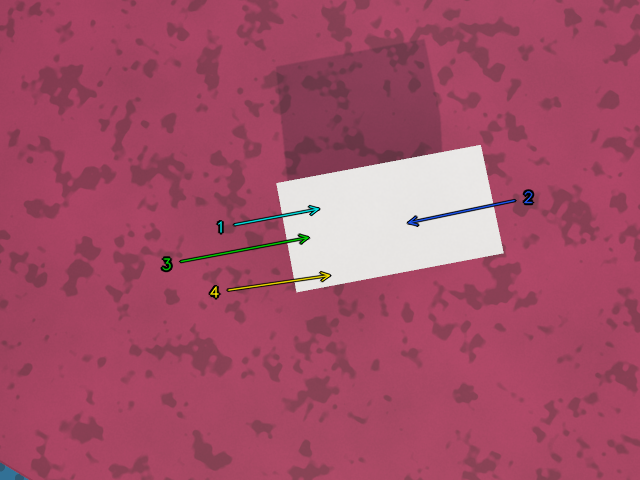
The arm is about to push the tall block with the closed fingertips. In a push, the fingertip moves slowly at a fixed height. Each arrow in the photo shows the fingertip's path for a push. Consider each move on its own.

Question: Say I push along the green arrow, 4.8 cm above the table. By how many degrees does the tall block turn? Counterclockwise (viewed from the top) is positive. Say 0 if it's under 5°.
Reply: 0

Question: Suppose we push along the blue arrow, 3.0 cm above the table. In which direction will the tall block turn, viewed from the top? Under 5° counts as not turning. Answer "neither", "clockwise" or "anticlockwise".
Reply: neither

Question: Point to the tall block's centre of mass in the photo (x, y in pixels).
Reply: [377, 228]
